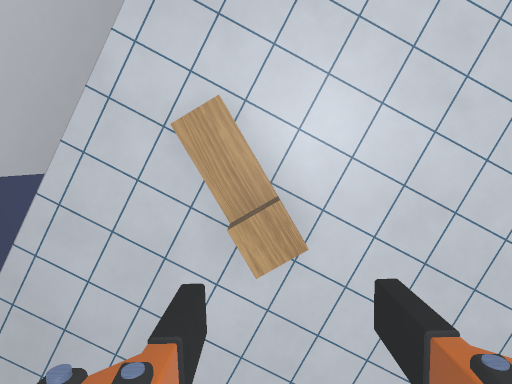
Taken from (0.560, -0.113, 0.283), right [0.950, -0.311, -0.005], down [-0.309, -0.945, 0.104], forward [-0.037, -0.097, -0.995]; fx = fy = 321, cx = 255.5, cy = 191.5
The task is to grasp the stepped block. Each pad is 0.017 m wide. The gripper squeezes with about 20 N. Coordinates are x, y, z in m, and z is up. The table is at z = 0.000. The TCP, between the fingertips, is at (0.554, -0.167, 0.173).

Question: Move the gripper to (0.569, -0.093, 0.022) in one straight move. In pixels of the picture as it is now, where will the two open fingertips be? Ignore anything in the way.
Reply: (223, 132) and (298, 130)

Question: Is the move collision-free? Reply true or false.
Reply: true
